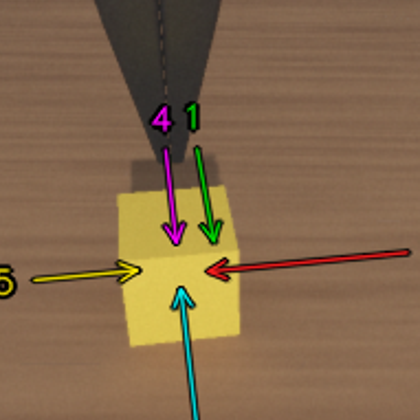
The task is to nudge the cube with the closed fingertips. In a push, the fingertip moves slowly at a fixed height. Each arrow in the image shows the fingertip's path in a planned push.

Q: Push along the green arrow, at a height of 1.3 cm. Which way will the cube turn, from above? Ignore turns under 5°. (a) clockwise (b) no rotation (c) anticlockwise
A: a
